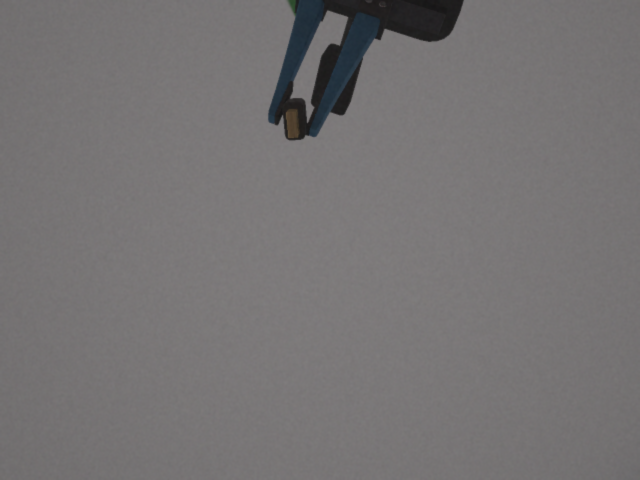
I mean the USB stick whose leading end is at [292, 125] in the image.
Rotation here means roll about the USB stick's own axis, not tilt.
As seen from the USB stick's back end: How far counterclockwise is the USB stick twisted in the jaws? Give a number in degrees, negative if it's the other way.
-21.1
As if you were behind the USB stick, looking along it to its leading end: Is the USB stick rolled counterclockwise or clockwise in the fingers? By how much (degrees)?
clockwise, 21.1°
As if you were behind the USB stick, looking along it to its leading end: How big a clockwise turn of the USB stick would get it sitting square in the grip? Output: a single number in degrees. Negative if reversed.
-21.1
